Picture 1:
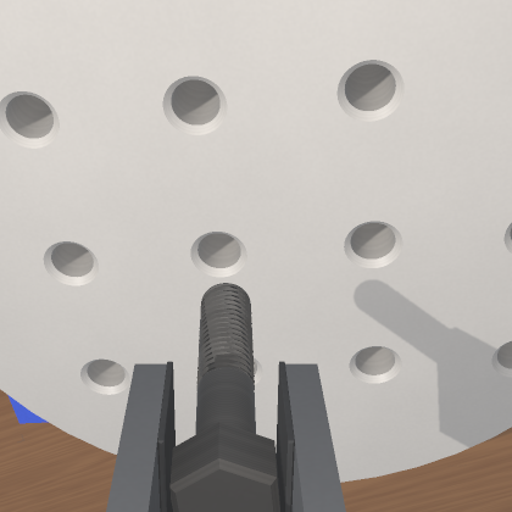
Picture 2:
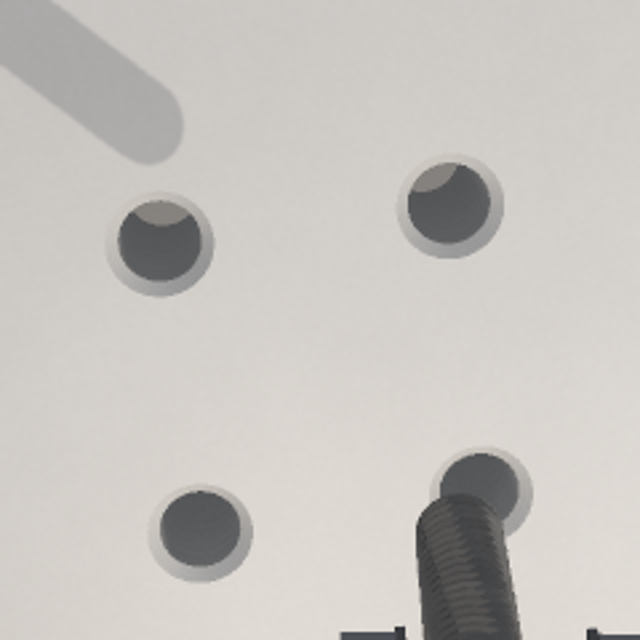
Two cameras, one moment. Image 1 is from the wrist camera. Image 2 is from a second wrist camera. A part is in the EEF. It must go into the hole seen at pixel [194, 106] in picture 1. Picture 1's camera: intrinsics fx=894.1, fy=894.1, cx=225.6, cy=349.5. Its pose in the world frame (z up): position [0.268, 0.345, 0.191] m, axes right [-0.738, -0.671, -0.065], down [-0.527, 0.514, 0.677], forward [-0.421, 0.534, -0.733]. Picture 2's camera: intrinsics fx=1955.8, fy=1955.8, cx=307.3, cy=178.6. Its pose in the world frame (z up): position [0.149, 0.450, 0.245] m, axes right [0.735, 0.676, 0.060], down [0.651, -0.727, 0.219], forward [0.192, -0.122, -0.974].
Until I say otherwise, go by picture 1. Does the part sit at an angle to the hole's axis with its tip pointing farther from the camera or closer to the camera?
farther
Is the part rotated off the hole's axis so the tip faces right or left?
left
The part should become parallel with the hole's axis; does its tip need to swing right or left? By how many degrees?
3° right
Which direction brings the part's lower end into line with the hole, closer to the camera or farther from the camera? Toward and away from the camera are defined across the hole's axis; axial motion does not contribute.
closer
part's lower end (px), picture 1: [225, 303]
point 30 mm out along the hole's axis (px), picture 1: [177, 198]
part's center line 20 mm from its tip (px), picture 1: [225, 380]
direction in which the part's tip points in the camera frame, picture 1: [0.00, -0.58, 0.82]
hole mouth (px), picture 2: [481, 495]
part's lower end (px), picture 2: [458, 530]
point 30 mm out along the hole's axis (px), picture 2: [527, 614]
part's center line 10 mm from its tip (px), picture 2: [466, 591]
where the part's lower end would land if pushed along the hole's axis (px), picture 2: [409, 387]
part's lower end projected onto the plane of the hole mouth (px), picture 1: [239, 169]
